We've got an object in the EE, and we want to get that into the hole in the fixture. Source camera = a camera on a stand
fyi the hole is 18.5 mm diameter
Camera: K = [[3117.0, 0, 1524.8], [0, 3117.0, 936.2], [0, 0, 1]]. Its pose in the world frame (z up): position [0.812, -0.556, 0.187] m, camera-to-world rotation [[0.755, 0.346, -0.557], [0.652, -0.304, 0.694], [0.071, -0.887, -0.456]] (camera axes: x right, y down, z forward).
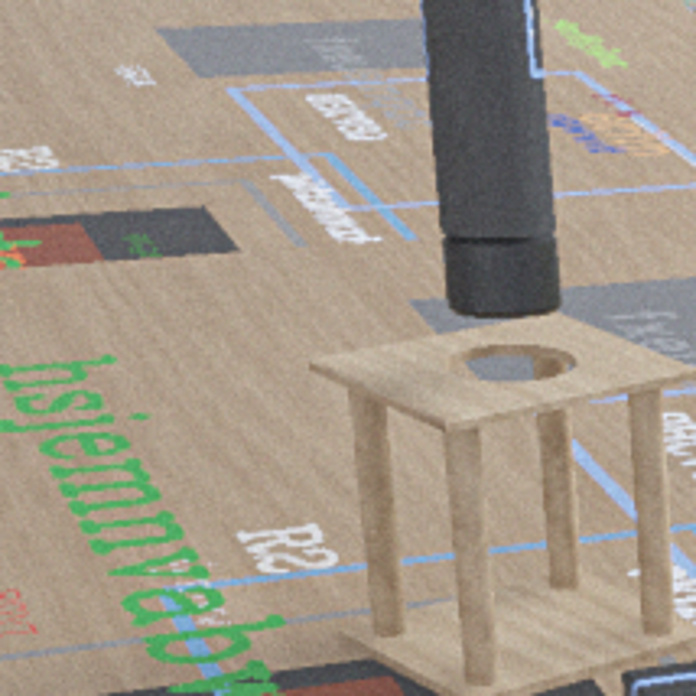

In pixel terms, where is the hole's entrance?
(511, 362)
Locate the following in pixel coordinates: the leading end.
(505, 312)
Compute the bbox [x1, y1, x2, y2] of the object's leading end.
[455, 306, 555, 318]
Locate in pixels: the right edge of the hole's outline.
(577, 361)
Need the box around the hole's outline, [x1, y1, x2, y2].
[444, 344, 577, 382]
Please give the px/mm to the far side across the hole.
2.1
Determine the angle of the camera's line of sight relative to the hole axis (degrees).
73°
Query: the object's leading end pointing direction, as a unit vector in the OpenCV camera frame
[-0.02, 0.95, 0.32]
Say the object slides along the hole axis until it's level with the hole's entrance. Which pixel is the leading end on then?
(510, 371)
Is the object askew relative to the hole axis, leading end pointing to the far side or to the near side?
near side
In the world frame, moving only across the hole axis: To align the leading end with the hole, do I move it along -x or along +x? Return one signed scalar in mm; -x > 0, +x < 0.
3.6
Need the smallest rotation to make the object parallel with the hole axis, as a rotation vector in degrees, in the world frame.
[5, 8, 0]
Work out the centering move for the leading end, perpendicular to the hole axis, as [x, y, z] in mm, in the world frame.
[-3.6, 2.4, 0.0]
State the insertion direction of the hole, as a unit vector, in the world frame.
[0.00, 0.00, -1.00]
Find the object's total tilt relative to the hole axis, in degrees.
9°
